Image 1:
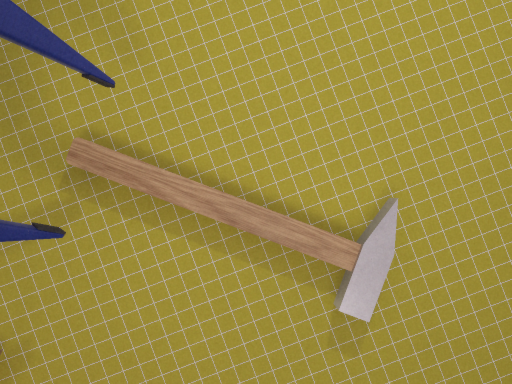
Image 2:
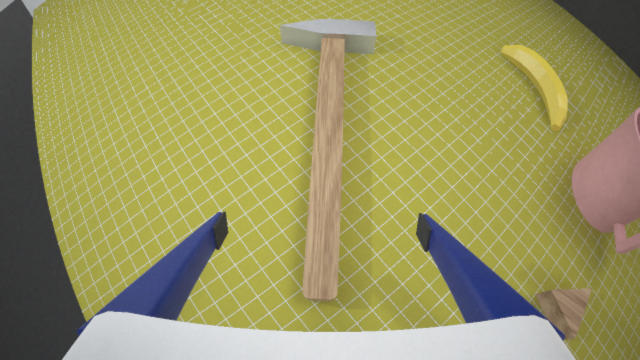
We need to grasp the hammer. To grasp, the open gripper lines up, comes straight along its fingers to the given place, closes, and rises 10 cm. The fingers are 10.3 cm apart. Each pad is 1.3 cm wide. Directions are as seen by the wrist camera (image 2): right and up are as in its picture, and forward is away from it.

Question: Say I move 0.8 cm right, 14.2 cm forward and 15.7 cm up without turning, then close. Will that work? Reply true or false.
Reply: true

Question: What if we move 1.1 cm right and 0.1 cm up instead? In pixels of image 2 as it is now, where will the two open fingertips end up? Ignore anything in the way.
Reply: (247, 220) and (436, 220)

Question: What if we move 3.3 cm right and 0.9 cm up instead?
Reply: (286, 205) and (470, 205)
